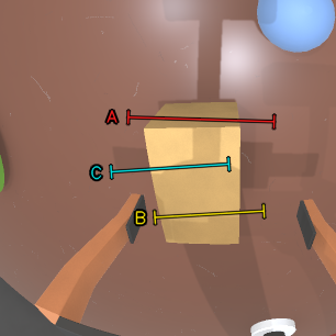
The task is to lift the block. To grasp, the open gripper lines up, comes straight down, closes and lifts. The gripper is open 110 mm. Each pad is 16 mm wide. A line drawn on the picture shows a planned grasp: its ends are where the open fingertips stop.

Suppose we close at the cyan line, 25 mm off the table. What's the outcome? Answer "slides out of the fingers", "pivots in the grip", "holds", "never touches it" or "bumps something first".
bumps something first
